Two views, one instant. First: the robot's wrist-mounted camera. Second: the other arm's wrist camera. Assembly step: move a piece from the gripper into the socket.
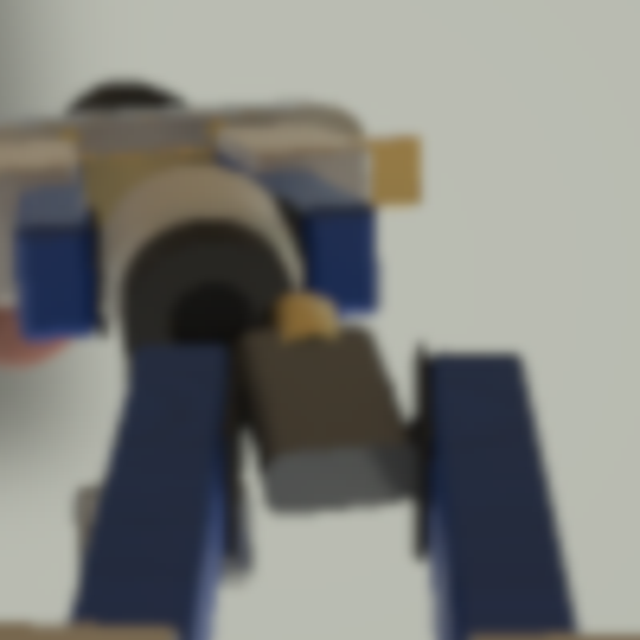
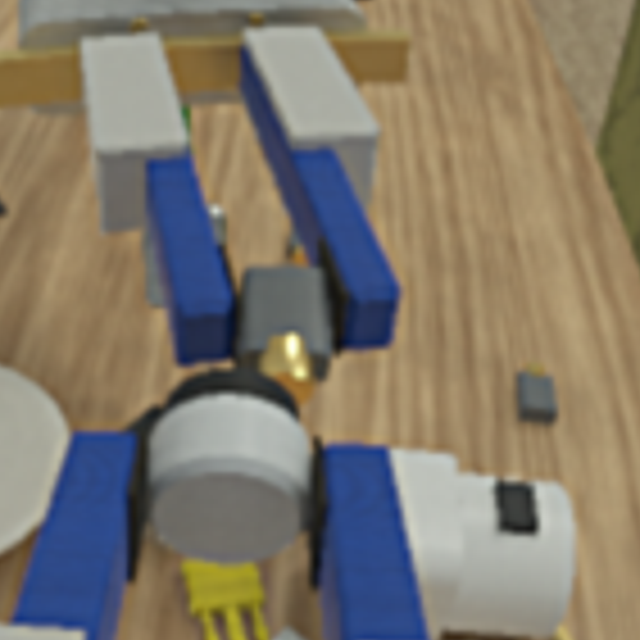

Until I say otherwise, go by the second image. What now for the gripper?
Swing the piece's rear end 6° further from the camera, pivoting on its tip. Shift the piece 0.97 cm to the left and 0.41 cm nearer to the camera. Then push it straight in.

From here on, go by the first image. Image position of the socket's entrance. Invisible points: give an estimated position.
(212, 321)

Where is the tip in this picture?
(297, 329)

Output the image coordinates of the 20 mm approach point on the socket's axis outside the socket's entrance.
(231, 398)

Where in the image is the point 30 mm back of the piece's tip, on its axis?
(342, 480)

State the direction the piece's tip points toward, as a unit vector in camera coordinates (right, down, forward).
[-0.15, -0.53, 0.83]

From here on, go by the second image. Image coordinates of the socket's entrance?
(231, 415)

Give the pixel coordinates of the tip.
(284, 391)

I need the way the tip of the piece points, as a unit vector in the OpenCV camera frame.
[-0.07, 0.78, -0.62]

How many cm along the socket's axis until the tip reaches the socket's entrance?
1.07 cm

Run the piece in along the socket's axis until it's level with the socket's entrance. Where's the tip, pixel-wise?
(284, 432)

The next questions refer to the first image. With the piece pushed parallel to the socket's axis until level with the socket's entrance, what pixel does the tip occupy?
(283, 292)

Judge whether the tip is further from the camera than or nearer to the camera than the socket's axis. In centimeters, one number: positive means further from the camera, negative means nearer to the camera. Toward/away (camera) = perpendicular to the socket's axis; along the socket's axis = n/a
-0.11

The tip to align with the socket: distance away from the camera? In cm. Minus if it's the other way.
0.11
